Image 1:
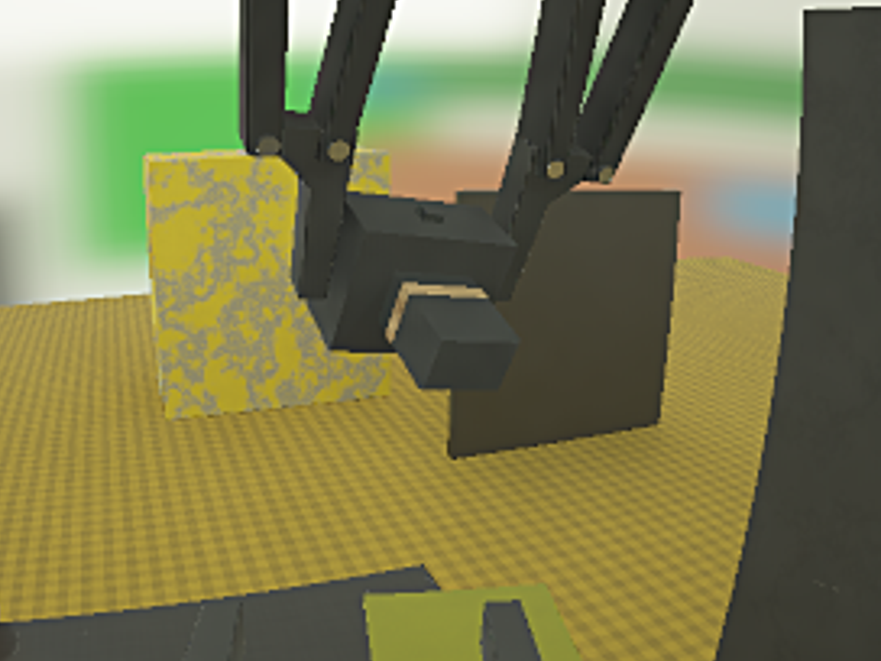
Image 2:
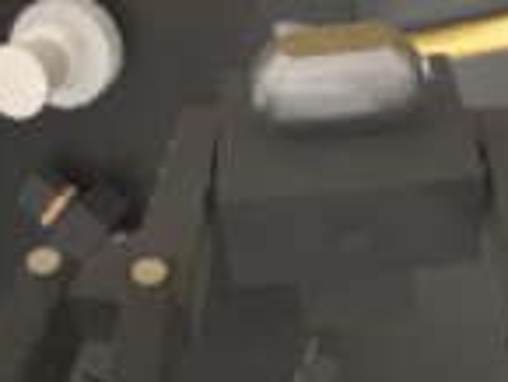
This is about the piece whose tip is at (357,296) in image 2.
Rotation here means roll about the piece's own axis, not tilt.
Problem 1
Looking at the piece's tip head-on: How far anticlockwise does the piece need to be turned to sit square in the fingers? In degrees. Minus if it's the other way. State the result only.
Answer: 5
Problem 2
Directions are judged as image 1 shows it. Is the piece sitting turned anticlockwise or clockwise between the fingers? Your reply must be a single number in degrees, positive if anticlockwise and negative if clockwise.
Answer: -5
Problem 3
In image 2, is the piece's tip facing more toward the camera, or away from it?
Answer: Away
